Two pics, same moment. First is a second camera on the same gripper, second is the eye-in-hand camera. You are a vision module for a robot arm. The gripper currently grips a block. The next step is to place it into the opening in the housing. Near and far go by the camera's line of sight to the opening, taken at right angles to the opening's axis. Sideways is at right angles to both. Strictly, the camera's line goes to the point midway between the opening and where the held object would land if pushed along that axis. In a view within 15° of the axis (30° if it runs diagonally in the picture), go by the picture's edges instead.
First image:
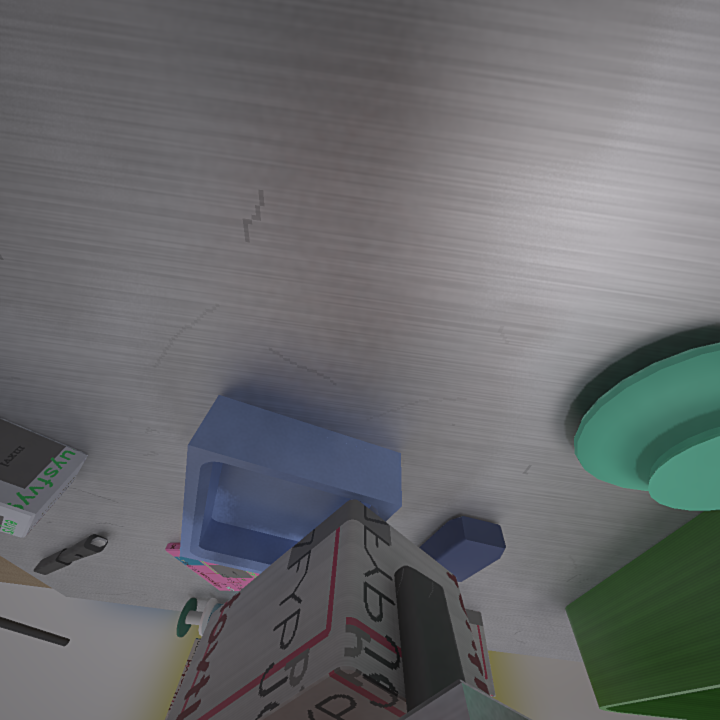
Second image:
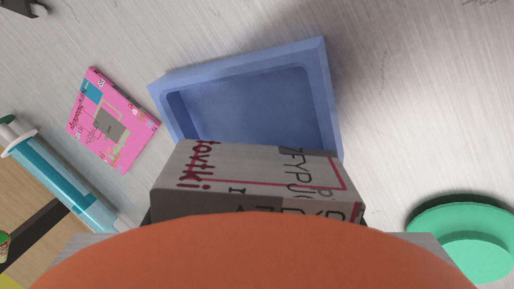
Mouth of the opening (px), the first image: x=270, y=535
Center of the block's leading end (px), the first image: x=330, y=598
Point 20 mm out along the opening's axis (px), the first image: x=246, y=620
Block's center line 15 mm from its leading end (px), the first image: x=323, y=666
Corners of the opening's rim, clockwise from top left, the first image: x=210, y=463, x=374, y=509, x=308, y=579, x=195, y=554
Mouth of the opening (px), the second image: x=241, y=130
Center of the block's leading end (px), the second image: x=254, y=188
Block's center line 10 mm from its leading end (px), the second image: x=254, y=203
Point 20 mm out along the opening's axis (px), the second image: x=222, y=158
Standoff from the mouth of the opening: 13 mm
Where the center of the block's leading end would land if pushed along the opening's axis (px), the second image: x=263, y=168
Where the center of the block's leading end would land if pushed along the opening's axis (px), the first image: x=336, y=547
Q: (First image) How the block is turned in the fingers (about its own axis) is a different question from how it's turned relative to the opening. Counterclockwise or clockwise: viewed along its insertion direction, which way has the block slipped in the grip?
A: It has slipped clockwise in the grip.
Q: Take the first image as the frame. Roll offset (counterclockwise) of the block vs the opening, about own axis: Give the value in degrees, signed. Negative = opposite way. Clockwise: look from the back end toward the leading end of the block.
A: -21
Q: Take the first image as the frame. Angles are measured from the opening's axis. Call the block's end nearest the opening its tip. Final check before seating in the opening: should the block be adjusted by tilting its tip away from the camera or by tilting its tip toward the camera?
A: It should be adjusted by tilting its tip 20° toward the camera.
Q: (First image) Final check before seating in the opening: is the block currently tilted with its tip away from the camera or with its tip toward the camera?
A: It is tilted with its tip 20° away from the camera.
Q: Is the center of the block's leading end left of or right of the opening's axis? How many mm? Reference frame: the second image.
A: 15 mm right
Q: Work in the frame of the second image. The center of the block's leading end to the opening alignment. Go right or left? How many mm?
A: 15 mm left
